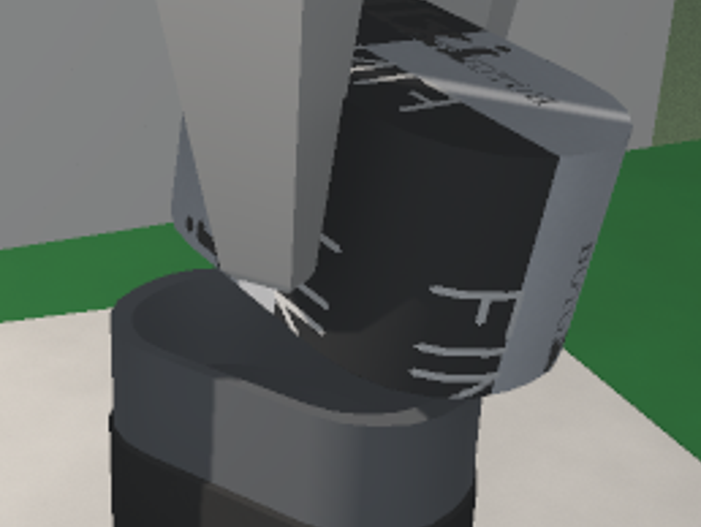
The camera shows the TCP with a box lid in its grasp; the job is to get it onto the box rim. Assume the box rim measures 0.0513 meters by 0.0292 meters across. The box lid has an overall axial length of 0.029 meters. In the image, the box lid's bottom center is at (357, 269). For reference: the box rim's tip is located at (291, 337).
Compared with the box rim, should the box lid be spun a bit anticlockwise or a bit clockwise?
anticlockwise
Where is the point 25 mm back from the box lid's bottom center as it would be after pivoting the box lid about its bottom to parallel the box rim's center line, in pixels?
(369, 71)
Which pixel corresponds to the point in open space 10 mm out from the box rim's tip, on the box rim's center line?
(294, 267)
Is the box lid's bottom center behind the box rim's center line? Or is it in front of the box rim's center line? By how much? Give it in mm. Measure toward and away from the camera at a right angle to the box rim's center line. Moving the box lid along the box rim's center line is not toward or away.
in front, 3.0 mm
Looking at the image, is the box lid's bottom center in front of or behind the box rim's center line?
in front
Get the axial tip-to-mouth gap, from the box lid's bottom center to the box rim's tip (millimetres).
11.4 mm
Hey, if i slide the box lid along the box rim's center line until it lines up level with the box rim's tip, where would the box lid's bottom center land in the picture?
(352, 351)
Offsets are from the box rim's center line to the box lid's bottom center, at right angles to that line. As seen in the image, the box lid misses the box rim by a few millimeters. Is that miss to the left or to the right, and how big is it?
To the right, 7.9 mm
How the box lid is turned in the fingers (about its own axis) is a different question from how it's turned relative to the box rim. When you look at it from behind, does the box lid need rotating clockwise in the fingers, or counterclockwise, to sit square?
counterclockwise
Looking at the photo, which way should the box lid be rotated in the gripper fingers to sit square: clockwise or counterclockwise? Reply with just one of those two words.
counterclockwise
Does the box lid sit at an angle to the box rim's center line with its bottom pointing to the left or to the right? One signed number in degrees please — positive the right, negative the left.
-7
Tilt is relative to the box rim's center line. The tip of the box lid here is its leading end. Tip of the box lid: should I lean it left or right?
Right.
